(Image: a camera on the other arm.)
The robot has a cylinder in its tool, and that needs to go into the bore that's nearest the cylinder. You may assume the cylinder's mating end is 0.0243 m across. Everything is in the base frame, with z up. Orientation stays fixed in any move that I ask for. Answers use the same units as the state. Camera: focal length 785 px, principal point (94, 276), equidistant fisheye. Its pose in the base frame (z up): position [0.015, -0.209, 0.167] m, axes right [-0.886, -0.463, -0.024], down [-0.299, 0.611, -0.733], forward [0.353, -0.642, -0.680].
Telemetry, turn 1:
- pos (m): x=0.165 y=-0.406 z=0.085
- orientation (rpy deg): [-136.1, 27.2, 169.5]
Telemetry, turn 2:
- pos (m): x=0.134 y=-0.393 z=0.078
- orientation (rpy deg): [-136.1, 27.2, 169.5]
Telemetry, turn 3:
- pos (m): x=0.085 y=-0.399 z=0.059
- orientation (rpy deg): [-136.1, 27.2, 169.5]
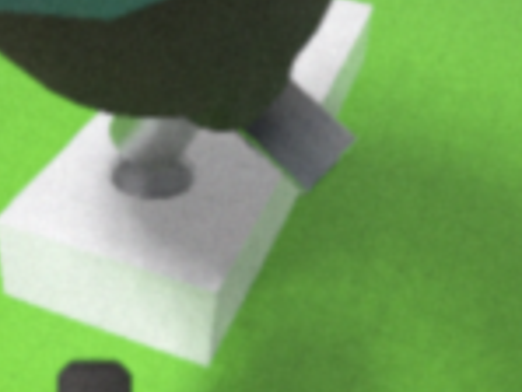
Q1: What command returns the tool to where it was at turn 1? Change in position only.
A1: x=0.080 y=-0.007 z=0.026
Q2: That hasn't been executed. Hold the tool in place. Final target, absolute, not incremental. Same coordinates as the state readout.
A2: x=0.085 y=-0.399 z=0.059
